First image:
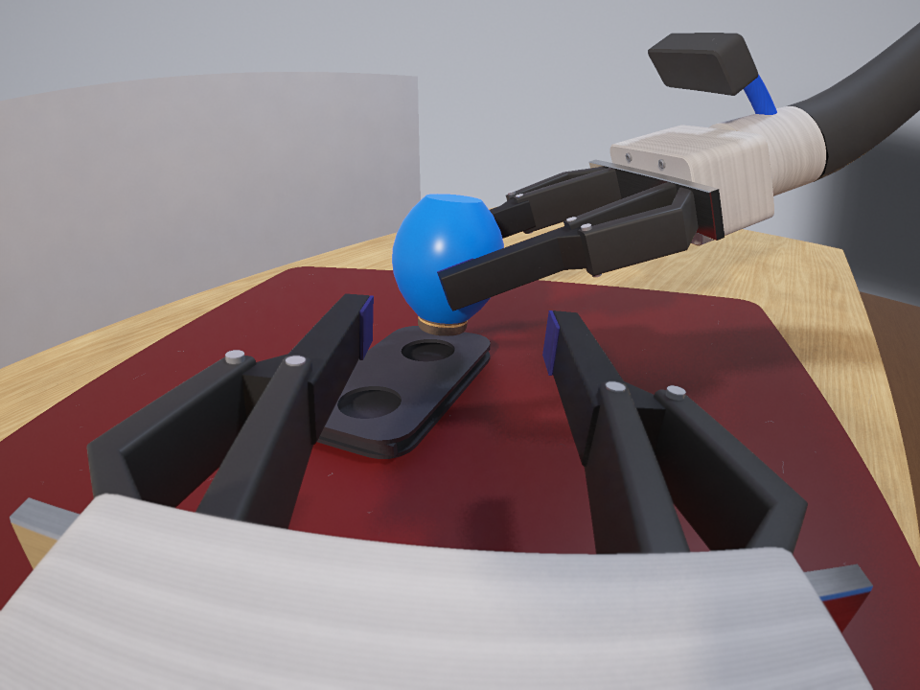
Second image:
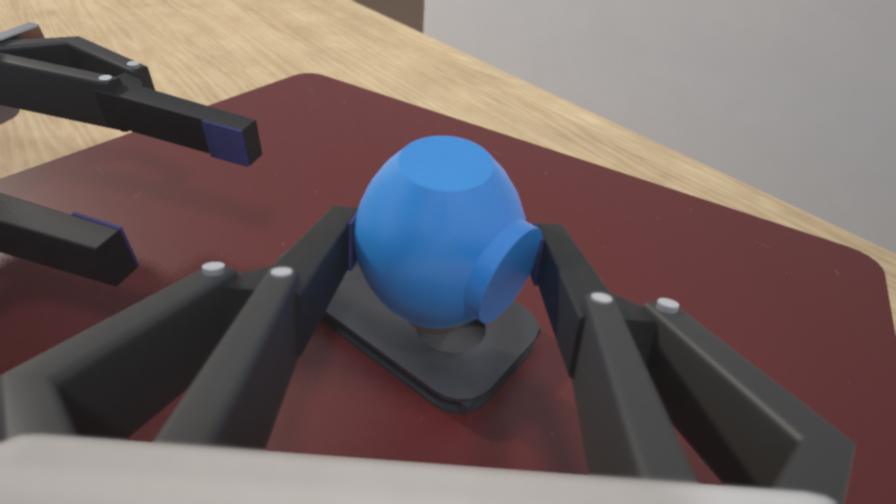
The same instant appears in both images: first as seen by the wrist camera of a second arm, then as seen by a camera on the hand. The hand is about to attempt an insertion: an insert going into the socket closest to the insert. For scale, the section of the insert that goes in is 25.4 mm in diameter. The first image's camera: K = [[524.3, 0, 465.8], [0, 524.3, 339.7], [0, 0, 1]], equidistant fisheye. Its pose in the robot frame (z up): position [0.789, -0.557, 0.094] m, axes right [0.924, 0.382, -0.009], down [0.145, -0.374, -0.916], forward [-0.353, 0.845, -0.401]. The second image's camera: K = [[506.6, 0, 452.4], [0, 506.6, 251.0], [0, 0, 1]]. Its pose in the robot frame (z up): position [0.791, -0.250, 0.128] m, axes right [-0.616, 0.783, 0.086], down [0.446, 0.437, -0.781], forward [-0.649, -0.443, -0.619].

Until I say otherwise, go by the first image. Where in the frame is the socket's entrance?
x=428, y=349
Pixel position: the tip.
x=442, y=327
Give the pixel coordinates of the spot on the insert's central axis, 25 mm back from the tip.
x=446, y=280
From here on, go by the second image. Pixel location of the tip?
x=435, y=308
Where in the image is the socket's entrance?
x=451, y=324
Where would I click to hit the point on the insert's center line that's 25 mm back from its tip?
x=438, y=262
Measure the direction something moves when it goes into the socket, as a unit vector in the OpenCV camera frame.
[-0.09, 0.78, 0.62]
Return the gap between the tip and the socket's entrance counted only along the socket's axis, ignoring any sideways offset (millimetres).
15
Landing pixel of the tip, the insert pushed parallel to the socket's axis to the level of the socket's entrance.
x=433, y=336
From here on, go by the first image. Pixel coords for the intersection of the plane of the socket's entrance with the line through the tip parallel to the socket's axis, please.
x=442, y=353
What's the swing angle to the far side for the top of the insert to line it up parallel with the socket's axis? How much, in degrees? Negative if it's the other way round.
-0.4
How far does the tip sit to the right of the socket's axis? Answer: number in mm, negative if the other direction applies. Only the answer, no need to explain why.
8
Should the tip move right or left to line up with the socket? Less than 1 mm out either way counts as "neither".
Left
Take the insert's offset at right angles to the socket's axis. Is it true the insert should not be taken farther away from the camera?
No
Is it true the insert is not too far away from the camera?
Yes
